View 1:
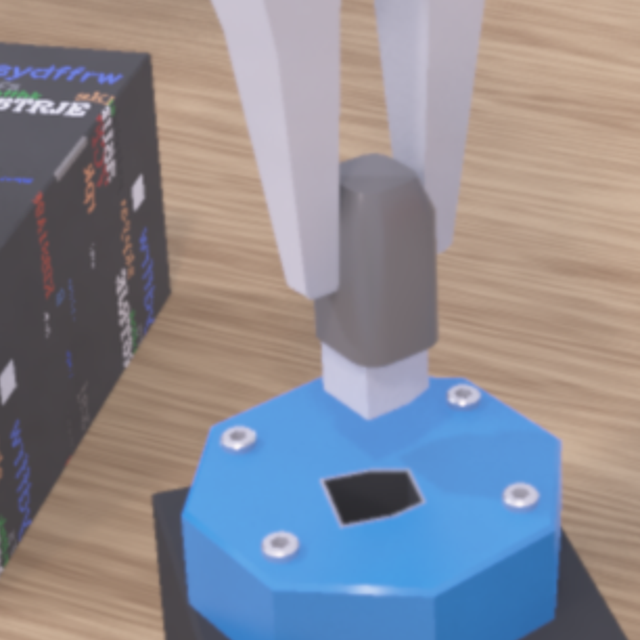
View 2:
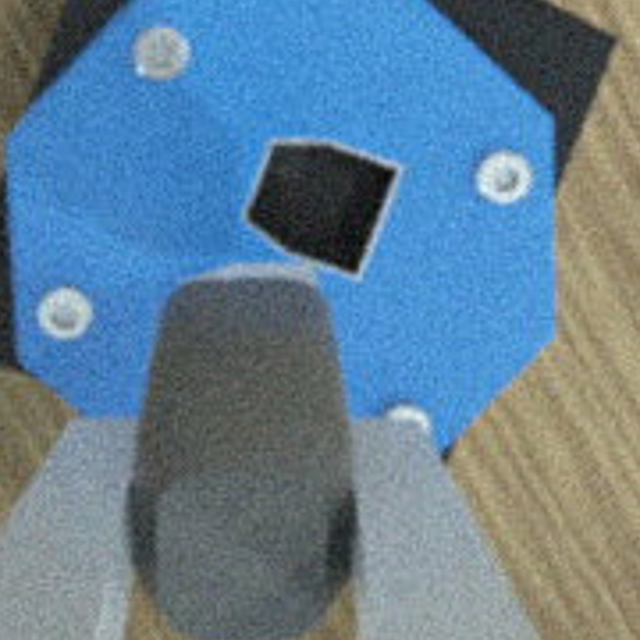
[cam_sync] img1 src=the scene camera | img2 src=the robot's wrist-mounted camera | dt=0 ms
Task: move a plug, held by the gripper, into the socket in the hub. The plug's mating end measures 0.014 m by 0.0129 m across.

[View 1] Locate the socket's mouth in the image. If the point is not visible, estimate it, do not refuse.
(374, 494)
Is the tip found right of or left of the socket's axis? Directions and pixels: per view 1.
Right
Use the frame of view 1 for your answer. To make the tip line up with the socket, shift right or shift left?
Left
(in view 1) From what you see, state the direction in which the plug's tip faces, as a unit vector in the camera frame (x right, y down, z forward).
[0.01, 0.91, 0.41]
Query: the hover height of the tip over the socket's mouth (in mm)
12.3 mm
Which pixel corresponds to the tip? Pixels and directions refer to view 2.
(246, 322)
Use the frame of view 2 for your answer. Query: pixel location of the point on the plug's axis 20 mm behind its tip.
(245, 415)
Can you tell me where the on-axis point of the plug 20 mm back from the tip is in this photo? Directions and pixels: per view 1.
(375, 288)
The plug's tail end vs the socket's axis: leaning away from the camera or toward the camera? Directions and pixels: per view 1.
Away
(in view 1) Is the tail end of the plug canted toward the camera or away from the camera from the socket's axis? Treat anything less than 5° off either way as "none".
none
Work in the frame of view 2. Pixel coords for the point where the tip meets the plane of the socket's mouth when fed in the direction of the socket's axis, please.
(245, 281)
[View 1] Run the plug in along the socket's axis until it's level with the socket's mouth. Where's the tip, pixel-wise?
(381, 451)
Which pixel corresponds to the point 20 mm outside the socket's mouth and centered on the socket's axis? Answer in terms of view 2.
(332, 260)
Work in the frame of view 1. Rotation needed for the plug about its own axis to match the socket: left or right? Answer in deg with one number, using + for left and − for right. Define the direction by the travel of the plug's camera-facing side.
+20
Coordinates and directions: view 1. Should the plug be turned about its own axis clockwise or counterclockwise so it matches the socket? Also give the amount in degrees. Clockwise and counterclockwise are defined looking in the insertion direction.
Clockwise, 20°
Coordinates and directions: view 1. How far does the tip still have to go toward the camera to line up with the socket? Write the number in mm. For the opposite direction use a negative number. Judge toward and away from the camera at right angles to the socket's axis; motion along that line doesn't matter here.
+12.3
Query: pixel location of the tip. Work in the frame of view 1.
(379, 391)
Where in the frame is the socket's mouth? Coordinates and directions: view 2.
(318, 201)
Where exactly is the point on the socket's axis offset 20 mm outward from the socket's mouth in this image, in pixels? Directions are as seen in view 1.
(370, 394)
